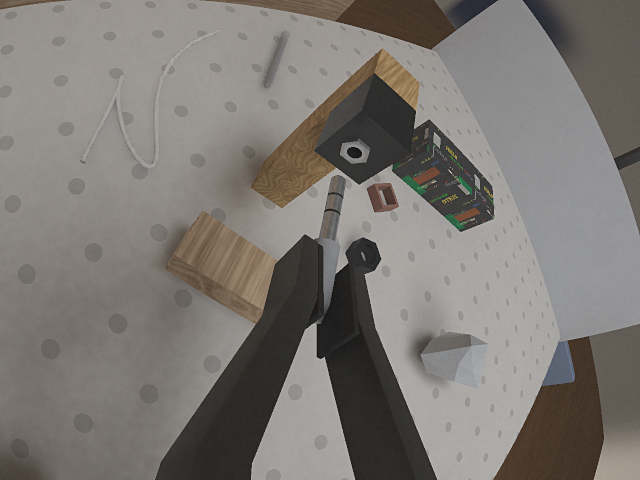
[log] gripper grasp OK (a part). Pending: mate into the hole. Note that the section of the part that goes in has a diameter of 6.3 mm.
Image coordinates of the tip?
(338, 178)
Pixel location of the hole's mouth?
(354, 152)
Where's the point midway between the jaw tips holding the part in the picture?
(319, 269)
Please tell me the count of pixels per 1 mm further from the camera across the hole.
1.6
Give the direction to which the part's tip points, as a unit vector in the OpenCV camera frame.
[0.18, -0.89, 0.41]
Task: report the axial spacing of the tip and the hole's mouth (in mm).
19.0
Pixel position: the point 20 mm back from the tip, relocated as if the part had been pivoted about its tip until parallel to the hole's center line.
(326, 216)
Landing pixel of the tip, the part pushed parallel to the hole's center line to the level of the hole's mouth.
(348, 148)
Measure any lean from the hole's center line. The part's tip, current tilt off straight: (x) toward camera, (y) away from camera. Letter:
x
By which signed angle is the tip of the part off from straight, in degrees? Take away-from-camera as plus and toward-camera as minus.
-7°
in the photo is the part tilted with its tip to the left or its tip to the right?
left
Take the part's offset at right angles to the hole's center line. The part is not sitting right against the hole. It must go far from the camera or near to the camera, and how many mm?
Far from the camera, by 1.4 mm.
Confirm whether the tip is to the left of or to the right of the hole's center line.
left
